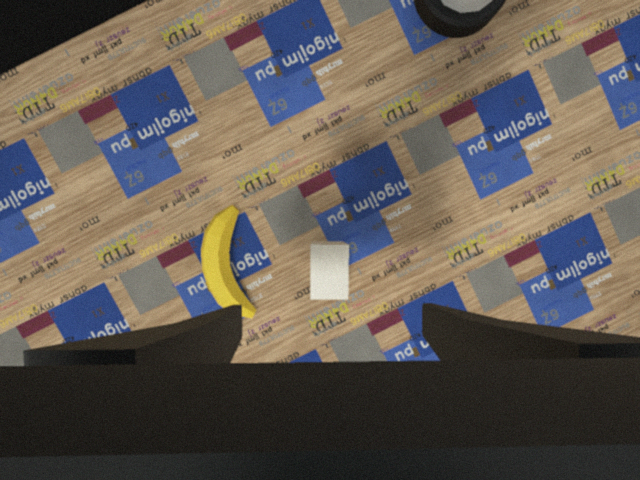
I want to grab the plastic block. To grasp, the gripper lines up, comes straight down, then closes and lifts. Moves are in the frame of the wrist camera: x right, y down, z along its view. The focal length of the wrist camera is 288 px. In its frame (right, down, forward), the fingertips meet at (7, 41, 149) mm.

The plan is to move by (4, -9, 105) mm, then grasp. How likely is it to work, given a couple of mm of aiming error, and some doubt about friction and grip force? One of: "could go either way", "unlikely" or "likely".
unlikely

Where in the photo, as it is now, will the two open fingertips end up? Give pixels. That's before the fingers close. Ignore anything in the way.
(278, 276) and (384, 275)

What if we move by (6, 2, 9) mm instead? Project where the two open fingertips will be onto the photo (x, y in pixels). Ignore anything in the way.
(258, 319) and (427, 317)

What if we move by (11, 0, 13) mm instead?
(268, 313) and (432, 312)

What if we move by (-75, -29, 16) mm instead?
(117, 262) and (281, 261)

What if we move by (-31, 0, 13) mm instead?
(193, 313) and (359, 312)

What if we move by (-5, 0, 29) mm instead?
(246, 307) and (397, 305)

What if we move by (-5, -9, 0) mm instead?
(232, 303) and (412, 302)

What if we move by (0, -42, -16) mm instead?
(232, 237) and (434, 237)

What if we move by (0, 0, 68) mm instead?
(266, 295) and (389, 294)
